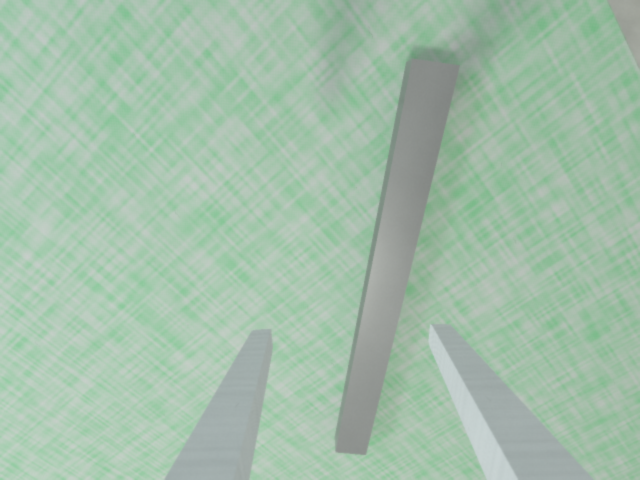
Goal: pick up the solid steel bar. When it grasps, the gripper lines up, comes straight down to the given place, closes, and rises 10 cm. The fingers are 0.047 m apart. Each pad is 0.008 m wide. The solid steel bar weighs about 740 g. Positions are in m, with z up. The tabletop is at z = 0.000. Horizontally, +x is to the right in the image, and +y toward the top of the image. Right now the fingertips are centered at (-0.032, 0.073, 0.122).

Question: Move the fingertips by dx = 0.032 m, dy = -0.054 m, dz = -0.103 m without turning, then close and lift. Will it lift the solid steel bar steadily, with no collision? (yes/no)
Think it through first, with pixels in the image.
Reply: Open fingertips: (347, 308) and (422, 306)
Their height above the table: 0.019 m
Way in: clear.
Between the pads: nothing. They close 0.005 m short of it.
Answer: no

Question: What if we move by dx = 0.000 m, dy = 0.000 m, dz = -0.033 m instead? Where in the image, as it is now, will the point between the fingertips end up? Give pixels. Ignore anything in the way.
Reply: (343, 283)

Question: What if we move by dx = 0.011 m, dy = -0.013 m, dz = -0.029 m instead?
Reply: (371, 317)
